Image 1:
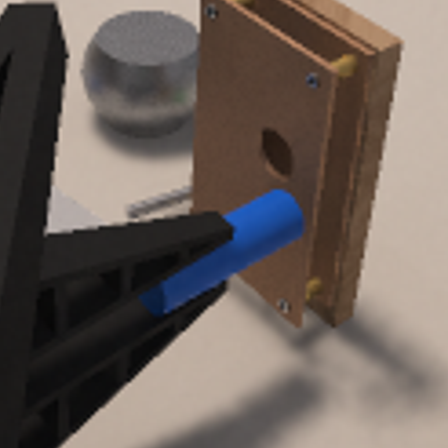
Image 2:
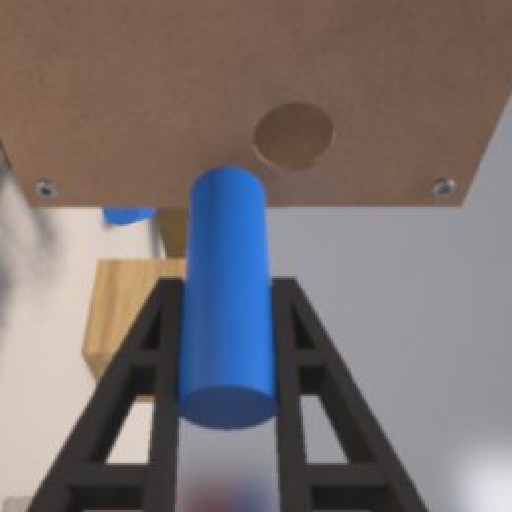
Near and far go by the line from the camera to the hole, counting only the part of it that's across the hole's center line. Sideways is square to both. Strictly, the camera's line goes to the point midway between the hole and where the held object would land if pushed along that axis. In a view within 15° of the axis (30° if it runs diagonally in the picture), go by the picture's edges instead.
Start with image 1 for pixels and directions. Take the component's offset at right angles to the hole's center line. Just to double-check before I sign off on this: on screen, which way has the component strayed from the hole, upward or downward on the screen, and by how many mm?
Downward, 15.7 mm
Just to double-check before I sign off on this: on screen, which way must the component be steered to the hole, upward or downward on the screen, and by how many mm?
Upward, 15.7 mm
